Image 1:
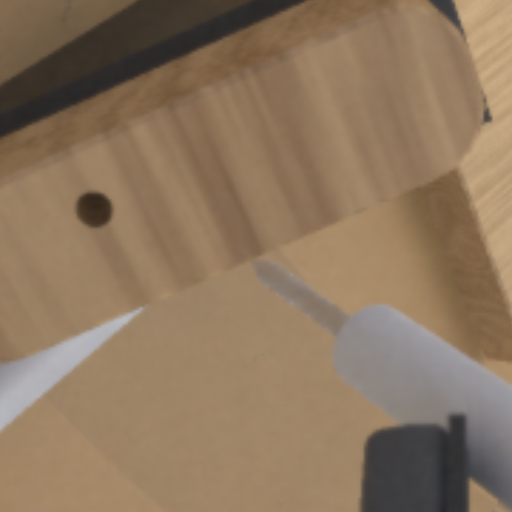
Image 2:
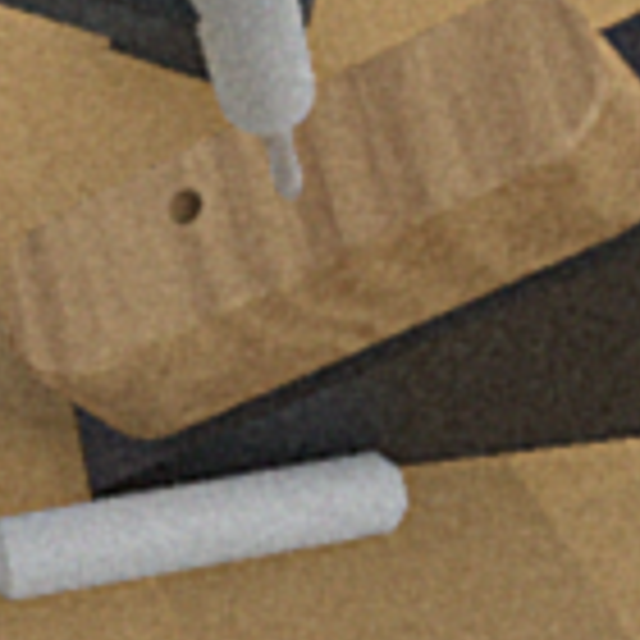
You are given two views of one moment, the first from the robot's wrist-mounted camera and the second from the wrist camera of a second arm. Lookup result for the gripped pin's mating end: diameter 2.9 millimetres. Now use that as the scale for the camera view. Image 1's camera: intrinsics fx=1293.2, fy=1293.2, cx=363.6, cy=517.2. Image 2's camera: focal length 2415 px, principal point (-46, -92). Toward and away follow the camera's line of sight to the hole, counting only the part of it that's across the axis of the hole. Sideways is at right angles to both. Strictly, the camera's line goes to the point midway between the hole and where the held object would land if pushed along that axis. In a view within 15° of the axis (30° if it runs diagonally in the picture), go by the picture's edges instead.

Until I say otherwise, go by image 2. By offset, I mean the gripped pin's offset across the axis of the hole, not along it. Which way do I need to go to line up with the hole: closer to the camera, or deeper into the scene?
Deeper into the scene.
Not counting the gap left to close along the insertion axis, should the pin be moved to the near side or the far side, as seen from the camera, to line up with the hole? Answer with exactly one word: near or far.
far
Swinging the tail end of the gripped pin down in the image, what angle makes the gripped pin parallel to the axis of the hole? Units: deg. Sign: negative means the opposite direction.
12.9
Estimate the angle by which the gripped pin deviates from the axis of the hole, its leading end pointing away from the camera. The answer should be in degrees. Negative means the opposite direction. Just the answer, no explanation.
17.8
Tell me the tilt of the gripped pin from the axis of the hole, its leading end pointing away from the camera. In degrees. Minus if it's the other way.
17.8
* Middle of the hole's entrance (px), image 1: (94, 209)
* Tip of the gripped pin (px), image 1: (252, 261)
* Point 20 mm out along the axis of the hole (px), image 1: (92, 268)
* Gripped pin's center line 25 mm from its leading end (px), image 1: (355, 335)
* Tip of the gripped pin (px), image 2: (292, 200)
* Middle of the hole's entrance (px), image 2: (185, 206)
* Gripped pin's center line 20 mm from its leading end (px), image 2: (274, 124)
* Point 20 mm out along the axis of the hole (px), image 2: (96, 136)
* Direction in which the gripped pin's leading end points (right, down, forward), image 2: [0.21, 0.49, 0.85]
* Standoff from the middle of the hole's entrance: 9 mm
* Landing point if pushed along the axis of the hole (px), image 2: (328, 231)
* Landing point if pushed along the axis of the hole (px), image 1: (246, 236)
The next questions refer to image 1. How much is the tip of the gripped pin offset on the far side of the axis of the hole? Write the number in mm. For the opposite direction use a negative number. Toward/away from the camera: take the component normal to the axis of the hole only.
5
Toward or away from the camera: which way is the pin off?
Away from the camera
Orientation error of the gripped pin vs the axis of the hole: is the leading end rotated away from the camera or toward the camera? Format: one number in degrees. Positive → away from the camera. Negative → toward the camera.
-1.3
